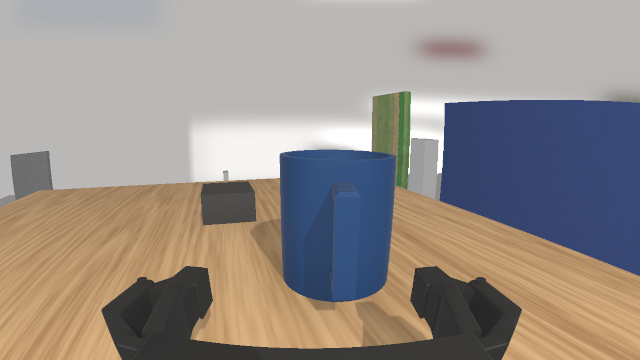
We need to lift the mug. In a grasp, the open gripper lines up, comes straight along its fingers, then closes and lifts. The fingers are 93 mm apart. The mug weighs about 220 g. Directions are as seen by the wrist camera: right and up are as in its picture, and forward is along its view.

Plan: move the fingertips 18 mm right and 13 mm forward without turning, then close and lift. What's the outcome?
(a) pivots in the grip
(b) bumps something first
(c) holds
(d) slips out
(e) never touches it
e

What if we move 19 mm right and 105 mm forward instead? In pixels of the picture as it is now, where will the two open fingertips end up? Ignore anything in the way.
(281, 240) and (395, 239)

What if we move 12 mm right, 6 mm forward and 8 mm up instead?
(238, 267) and (433, 263)
